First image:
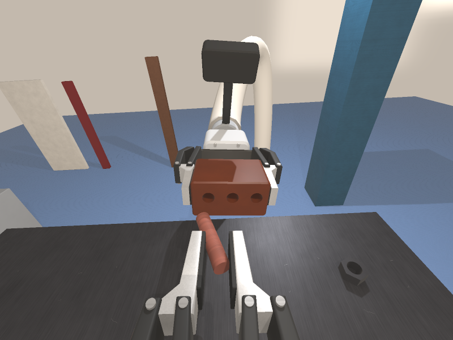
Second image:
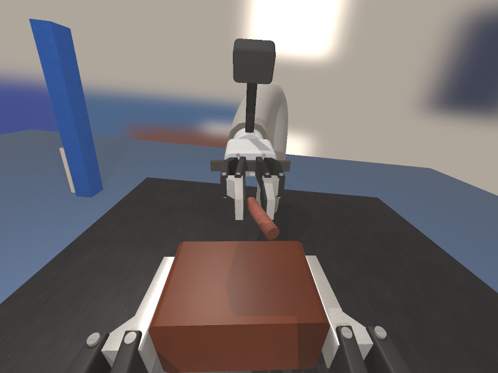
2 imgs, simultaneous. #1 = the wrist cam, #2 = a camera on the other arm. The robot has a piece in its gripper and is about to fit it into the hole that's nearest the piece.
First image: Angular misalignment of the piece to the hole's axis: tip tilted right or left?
left
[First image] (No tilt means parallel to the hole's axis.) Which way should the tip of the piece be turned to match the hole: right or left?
Right
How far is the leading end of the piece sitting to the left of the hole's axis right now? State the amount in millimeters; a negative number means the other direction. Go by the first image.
+3.5
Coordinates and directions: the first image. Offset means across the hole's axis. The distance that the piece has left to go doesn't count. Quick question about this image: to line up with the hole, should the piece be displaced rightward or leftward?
It should be displaced rightward.
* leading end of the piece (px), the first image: [202, 217]
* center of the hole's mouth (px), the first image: [208, 197]
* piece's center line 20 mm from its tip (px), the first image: [209, 234]
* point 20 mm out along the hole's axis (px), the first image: [207, 211]
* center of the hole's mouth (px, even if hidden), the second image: [273, 259]
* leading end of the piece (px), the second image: [272, 233]
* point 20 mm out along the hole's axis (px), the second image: [269, 239]
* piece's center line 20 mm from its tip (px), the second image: [262, 219]
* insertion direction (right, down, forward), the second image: [0.03, 0.48, -0.88]
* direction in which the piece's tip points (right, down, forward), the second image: [0.36, 0.45, -0.82]
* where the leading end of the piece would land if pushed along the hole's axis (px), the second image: [278, 260]
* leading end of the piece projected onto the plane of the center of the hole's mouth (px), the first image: [204, 198]
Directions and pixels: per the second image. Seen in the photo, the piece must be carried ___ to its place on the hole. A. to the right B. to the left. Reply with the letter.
B
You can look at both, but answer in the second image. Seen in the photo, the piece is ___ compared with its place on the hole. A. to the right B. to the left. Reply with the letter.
A
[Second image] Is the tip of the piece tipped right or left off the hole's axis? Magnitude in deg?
19 degrees right
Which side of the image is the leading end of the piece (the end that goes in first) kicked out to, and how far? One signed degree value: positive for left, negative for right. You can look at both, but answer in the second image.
-19°
